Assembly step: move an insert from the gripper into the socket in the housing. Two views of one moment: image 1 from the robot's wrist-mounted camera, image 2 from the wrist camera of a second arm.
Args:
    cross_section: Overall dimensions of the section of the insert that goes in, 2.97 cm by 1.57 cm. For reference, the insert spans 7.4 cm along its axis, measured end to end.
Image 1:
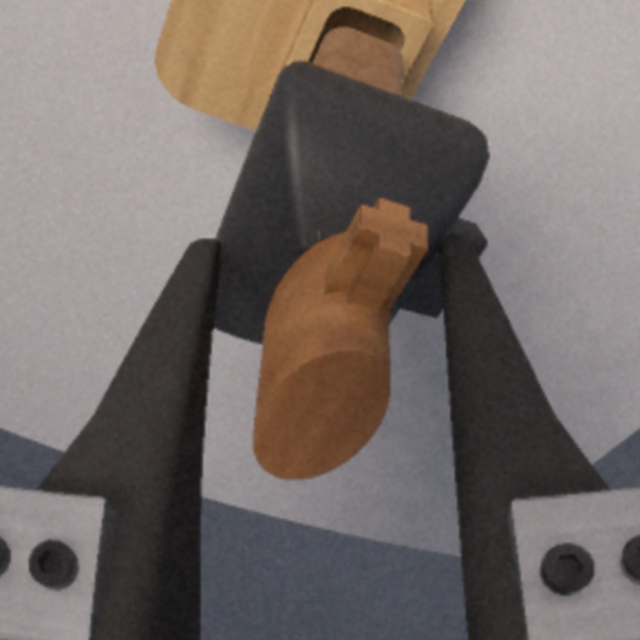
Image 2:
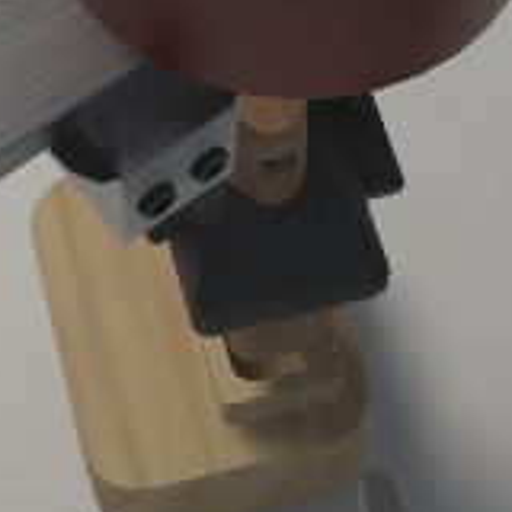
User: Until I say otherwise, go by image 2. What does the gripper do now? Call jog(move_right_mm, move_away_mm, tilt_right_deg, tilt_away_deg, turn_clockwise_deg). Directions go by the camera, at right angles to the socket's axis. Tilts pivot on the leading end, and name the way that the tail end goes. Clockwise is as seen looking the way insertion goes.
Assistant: jog(0.2, 0.1, 0, 0, 0)
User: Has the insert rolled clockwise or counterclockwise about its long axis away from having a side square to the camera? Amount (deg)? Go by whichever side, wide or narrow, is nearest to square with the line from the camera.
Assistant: counterclockwise, 13 deg
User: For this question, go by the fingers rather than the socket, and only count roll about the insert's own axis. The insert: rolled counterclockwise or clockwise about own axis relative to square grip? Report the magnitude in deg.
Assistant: clockwise, 24 deg
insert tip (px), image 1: (341, 93)
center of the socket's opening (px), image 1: (344, 76)
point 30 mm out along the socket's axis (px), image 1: (335, 170)
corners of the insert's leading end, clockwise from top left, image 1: (332, 21), (406, 49), (350, 158), (282, 135)
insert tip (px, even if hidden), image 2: (257, 289)
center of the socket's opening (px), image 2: (258, 305)
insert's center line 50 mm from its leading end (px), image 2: (252, 136)
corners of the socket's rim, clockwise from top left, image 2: (197, 247), (278, 228), (322, 365), (236, 386)
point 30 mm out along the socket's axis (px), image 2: (256, 222)
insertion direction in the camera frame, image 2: [0.01, 0.46, 0.89]
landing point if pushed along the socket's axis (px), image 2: (257, 305)
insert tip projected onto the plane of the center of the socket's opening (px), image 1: (343, 76)
